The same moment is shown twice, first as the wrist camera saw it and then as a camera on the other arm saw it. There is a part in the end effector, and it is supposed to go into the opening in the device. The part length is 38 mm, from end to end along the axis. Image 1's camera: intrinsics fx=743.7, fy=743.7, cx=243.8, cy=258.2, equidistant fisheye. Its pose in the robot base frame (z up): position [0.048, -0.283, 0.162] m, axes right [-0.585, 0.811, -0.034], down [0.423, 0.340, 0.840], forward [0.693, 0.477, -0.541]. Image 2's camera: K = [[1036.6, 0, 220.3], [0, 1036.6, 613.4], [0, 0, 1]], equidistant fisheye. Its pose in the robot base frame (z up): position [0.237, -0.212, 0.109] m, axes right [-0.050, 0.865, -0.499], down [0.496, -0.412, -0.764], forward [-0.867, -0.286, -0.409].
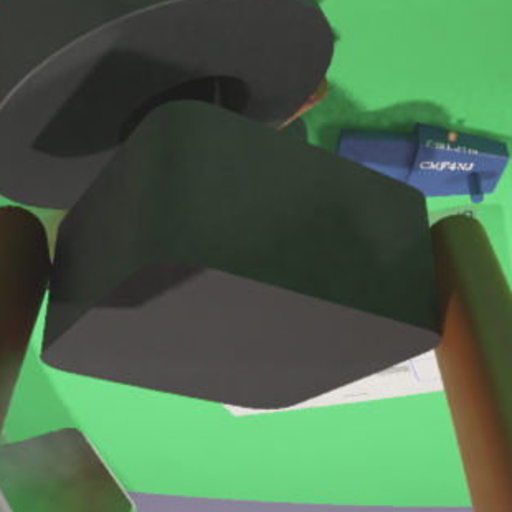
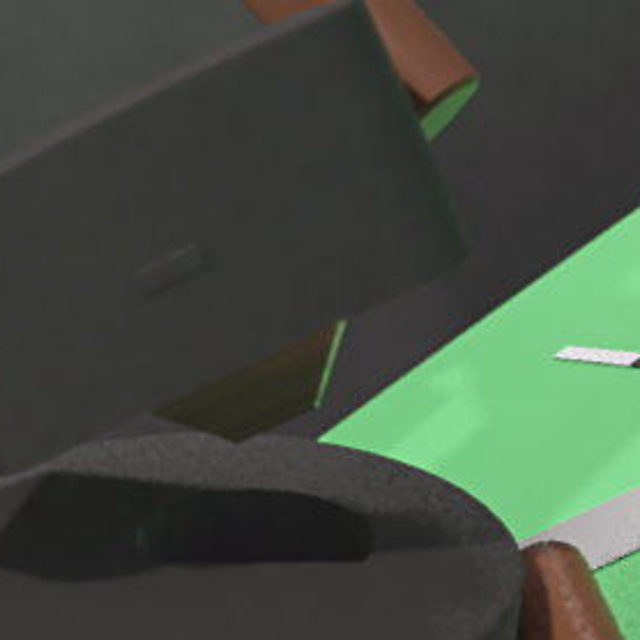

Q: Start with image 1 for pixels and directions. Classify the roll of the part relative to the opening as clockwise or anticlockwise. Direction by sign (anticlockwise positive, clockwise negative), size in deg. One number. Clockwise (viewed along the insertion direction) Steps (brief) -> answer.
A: Across its leading end, its midline runs from (208, 137) to (262, 157)
Matched to the opening, that would run from (209, 136) to (262, 157)
So it's rolled about 2° anticlockwise
Answer: 2
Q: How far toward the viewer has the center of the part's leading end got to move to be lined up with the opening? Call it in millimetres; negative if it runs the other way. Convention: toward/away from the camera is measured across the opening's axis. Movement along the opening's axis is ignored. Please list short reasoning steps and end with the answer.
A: Image 1: leading end at (236, 147), opening at (185, 117)
Image 2: leading end at (273, 416), opening at (256, 532)
Let g be the gap along the axis, d the offset away from image 1's camera, and s the offset to the right in image 1
s ≈ 6.1 mm
In image 1 it looks 8.3 mm out along the axis: 0.9 g + 0.44 d - 0.01 s = 8.3
In image 2 it looks 12.8 mm out along the axis: 0.91 g - 0.29 d + 0.29 s = 12.8
Solving: g = 11.0 mm, d = -3.5 mm
Answer: -3.5
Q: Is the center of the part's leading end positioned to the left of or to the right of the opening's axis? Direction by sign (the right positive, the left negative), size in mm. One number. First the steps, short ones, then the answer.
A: Leading end at (236, 147), opening at (185, 117)
Gap along the axis ≈ 11.0 mm
Pushed straight in, it lands at (212, 95)
Its miss has a component of 33.6 px to the right
Scale that way ≈ 5.55 px/mm
Offset = 33.6 / 5.55 = 6.1 mm
Answer: 6.1
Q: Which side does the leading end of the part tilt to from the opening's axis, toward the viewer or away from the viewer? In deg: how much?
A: Away, 16 degrees
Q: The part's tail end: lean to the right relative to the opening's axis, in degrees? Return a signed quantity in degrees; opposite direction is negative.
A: -21
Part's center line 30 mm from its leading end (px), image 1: (232, 307)
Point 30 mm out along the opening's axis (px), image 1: (249, 263)
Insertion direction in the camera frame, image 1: [-0.39, -0.89, 0.24]
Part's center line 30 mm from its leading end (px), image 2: (147, 171)
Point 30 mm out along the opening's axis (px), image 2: (260, 254)
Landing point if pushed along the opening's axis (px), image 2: (271, 508)
